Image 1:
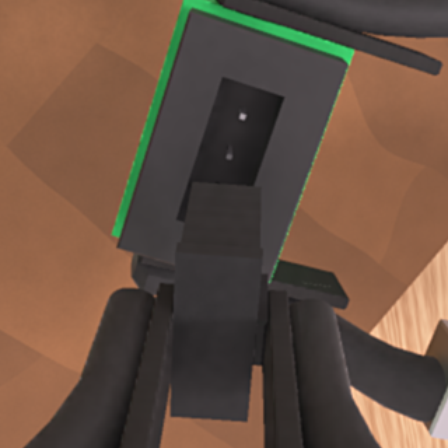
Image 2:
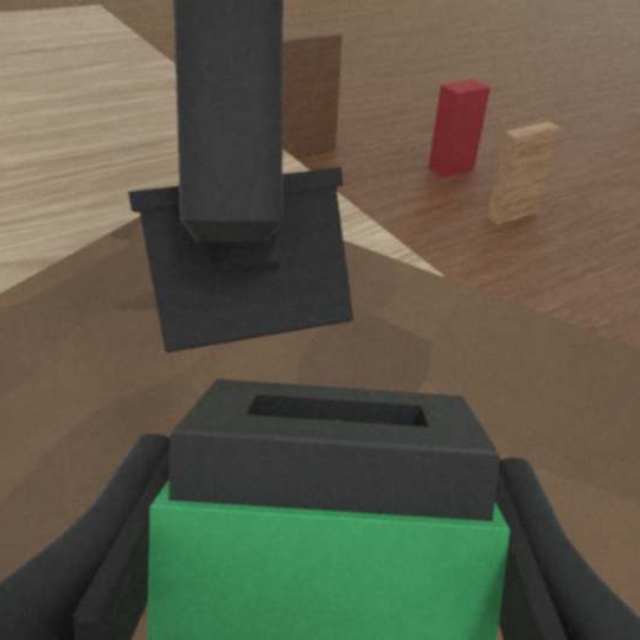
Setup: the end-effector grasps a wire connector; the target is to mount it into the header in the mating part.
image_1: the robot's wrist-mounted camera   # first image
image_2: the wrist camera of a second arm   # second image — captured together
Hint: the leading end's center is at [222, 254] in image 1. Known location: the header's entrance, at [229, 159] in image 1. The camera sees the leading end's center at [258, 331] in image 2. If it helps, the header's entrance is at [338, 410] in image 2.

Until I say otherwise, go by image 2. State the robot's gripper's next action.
Swing the wire connector's rear end 11° right, pivoting on its leading end. Turn it 14° clockwise, as seen from its rear end. Shift the wire connector 1.01 cm right and 0.17 cm farther from the camera. Then slide it straight in.
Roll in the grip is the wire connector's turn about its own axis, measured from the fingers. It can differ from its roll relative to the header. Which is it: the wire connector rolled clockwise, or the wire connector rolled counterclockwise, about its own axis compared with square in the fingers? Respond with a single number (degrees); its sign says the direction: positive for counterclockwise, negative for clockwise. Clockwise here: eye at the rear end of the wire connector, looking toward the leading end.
0
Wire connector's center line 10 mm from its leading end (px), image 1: [217, 301]
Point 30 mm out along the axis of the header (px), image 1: [227, 237]
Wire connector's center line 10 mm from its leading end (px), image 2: [245, 245]
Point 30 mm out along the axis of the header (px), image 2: [355, 160]
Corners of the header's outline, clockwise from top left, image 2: [256, 394], [421, 405], [429, 427], [245, 414]
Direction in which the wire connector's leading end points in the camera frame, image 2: [0.13, 0.98, 0.17]
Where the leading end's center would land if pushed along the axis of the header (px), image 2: [254, 410]
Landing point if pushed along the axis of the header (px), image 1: [223, 229]
